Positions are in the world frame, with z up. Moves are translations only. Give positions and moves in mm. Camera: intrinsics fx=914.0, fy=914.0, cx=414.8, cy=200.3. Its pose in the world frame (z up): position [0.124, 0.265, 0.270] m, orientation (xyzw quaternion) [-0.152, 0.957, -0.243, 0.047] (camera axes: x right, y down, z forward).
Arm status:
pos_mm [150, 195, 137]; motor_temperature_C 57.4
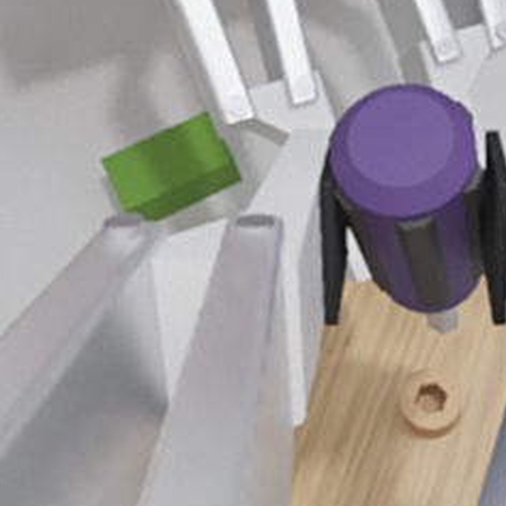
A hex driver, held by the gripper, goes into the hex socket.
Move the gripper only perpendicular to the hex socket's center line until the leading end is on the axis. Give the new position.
[150, 204, 137]

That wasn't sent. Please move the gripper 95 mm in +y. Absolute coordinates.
[150, 290, 137]

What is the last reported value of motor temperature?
57.4 C
